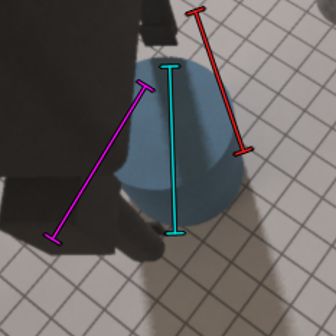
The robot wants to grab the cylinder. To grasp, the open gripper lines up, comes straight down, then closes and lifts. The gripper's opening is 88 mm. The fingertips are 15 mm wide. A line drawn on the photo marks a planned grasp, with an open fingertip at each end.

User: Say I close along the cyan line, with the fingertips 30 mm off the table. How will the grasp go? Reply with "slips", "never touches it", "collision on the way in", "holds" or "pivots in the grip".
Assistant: holds
